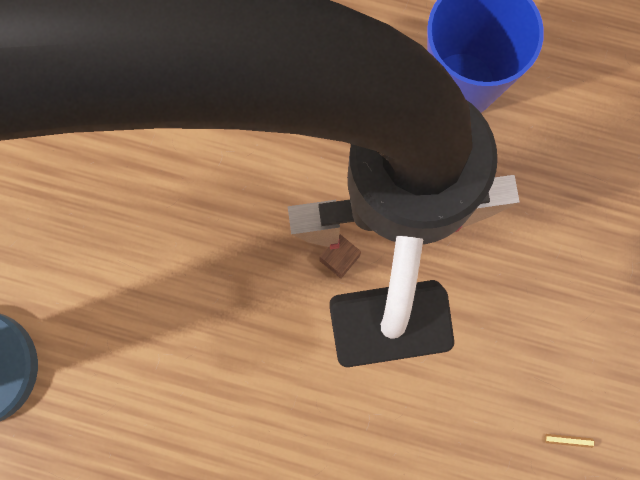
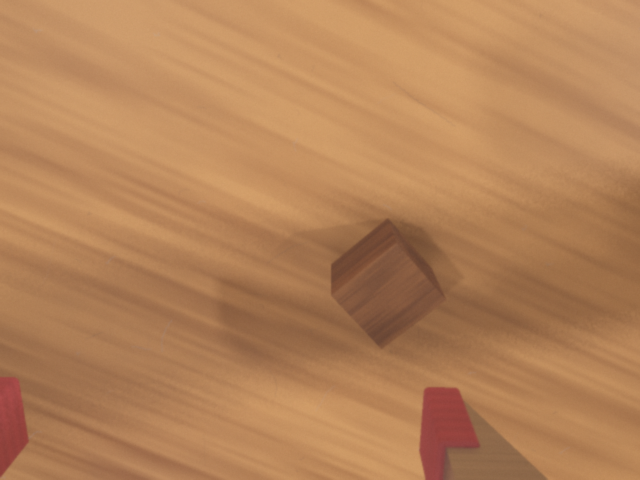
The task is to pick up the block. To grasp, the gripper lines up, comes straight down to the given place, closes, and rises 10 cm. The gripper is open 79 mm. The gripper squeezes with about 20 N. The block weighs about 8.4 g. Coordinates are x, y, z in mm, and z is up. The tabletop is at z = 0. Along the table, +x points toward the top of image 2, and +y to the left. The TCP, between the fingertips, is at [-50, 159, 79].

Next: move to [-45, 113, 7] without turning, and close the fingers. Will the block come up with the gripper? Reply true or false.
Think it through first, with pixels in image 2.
Open fingertips: [285, 266] and [539, 271]
Their height above the table: 7 mm
Way in: clear.
The fingers overlap it by 19 mm from their tips.
Width at the pads: 32 mm
Once gripped, the pads press on it head-on.
Weight: about 8.4 g
Center of mass: [384, 280], 2 mm horizontally from the middle of where it's gripped
The pads can hold that.
Answer: true
